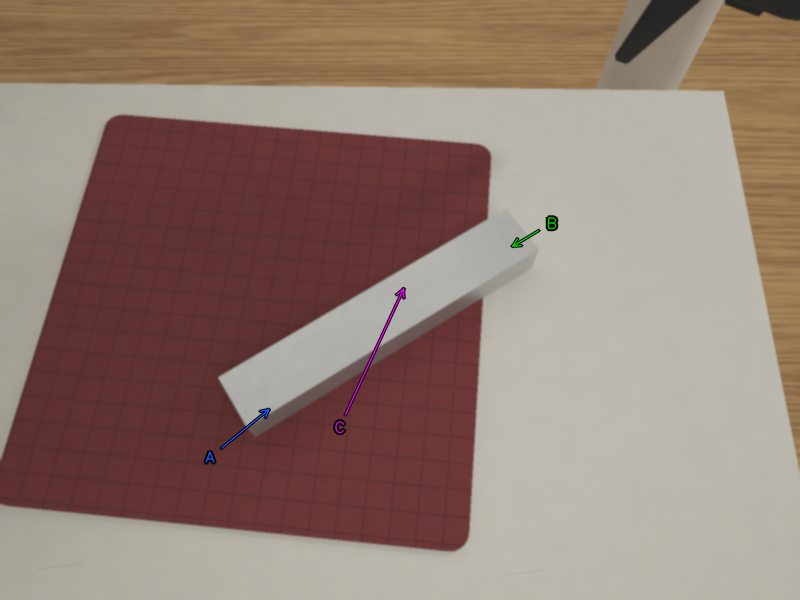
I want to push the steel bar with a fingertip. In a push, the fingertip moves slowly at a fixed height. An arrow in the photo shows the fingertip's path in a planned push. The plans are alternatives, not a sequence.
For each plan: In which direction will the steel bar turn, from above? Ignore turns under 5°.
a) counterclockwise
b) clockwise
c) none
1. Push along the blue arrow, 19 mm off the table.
c
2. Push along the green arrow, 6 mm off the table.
c
